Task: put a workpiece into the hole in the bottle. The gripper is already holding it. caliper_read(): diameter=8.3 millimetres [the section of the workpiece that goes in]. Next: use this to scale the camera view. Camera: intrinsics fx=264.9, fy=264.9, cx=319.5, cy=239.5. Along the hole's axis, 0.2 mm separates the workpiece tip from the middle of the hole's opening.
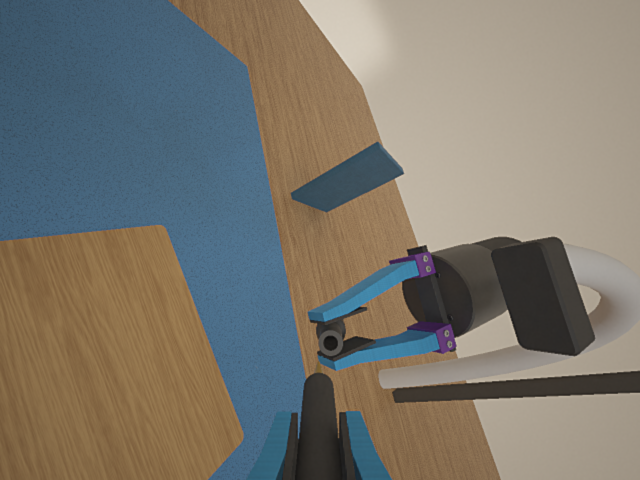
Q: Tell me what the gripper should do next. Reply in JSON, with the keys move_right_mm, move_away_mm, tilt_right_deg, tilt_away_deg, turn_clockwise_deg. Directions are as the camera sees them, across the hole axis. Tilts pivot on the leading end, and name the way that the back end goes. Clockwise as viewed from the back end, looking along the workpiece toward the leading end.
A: {"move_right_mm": 6.1, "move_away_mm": -11.6, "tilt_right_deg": -4, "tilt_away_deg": -7, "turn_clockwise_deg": 0}
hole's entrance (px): (330, 343)
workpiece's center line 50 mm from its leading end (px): (318, 424)
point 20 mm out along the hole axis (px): (330, 354)
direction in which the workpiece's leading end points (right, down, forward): [-0.01, -0.03, 1.00]
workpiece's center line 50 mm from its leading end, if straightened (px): (312, 407)
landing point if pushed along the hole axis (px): (318, 362)
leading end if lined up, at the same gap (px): (330, 343)
